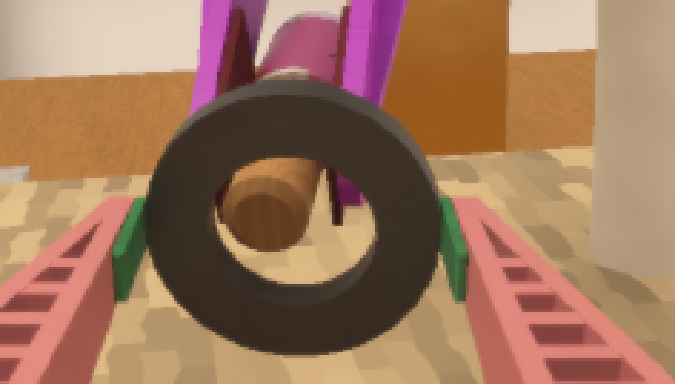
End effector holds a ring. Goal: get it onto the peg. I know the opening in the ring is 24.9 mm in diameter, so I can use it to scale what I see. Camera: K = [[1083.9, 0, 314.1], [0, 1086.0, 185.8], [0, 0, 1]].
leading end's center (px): (295, 214)
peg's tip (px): (263, 221)
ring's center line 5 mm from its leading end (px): (291, 230)
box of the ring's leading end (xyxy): [152, 79, 440, 334]
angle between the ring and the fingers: 8.5 degrees
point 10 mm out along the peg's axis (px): (251, 254)
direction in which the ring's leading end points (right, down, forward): [0.09, -0.45, 0.89]
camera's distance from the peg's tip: 16.7 cm

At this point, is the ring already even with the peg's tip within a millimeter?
yes
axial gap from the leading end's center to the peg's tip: 1.0 mm
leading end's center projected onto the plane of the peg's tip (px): (296, 211)
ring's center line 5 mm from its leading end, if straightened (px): (290, 230)

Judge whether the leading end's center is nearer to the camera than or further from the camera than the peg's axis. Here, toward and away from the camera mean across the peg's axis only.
nearer

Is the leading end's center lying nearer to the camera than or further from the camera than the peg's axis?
nearer
